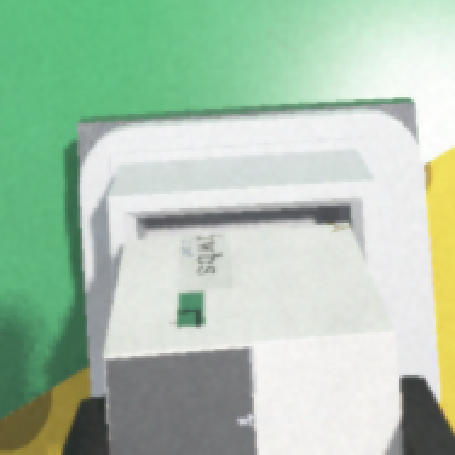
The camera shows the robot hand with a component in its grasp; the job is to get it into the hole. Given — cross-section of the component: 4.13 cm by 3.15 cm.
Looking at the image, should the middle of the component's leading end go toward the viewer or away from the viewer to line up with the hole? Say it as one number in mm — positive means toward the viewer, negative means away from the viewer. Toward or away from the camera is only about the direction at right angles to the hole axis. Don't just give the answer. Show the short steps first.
Leading end at (242, 314), hole at (248, 300)
Gap along the axis ≈ 3.7 mm
Pushed straight in, it lands at (242, 304)
Its miss has a component of 3.0 px away from the viewer
Scale that way ≈ 5.37 px/mm
Offset = 3.0 / 5.37 = 0.6 mm
Answer: 0.6

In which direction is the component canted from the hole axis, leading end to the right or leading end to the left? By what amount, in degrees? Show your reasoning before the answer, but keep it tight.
Leading end at (242, 314)
30 mm back along its center line: (256, 437)
If it were straight, that would be at (250, 426)
The difference has a component of 4.8 px to the right
At about 6.89 px/mm, that's 4.8 / 6.89 = 0.7 mm
Its rear end leans asin(0.7 / 30) = 1° that way, so its leading end points to the left
Answer: 1° left

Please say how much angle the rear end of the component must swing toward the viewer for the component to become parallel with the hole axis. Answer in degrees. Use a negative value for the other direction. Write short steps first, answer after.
If it were straight, the component would be seen about 28° from end-on
It's seen about 31° from end-on
Its rear end leans 31 - 28 = 3° away from the viewer, so its leading end points toward the viewer
Answer: 3

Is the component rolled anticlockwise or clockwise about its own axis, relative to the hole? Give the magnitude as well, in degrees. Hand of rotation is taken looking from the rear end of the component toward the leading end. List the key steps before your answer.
Across its leading end, its midline runs from (131, 324) to (353, 305)
Matched to the hole, that would run from (131, 323) to (353, 306)
So it's rolled about 0°
Answer: 0°
